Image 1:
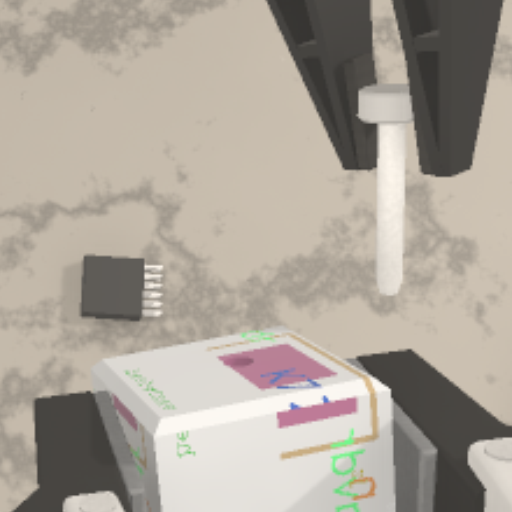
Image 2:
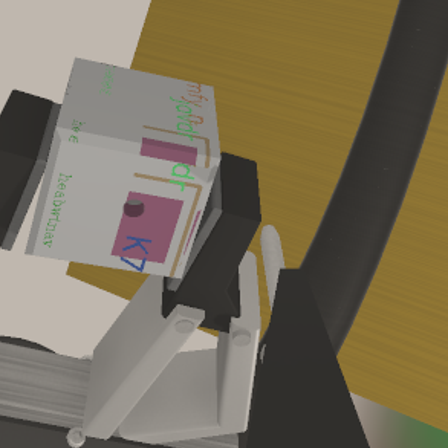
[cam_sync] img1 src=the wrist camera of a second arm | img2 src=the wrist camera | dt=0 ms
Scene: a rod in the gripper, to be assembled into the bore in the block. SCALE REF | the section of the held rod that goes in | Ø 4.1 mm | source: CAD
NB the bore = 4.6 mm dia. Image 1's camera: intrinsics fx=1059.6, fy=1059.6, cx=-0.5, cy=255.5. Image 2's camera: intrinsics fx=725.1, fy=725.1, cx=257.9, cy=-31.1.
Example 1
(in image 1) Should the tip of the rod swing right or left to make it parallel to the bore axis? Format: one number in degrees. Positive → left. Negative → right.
-4
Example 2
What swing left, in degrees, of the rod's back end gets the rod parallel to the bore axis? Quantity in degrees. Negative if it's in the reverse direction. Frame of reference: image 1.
4
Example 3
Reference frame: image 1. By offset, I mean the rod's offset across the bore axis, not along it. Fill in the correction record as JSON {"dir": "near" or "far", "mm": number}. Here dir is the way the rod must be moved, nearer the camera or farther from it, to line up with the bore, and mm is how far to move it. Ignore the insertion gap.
{"dir": "near", "mm": 16.1}
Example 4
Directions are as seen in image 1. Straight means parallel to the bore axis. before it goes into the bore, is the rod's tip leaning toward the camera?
no
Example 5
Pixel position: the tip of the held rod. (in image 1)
(388, 292)
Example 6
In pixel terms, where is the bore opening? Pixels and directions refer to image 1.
(238, 361)
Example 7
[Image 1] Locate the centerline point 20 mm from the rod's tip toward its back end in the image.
(391, 170)
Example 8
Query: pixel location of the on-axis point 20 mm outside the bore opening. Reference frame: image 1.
(227, 235)
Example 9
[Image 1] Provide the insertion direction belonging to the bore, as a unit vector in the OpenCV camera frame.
[0.13, 0.97, 0.21]
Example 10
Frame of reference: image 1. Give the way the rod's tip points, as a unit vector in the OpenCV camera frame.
[0.09, 0.95, 0.29]
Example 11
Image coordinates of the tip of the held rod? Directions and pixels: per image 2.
(268, 229)
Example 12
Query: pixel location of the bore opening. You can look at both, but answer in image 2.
(133, 208)
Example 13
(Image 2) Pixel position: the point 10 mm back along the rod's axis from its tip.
(274, 267)
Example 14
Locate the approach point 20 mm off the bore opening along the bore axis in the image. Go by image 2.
(128, 277)
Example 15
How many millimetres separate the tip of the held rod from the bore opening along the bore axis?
5.1 mm
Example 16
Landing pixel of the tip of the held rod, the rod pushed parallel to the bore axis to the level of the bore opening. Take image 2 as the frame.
(265, 213)
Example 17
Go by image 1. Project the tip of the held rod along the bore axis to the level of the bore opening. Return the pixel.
(390, 322)
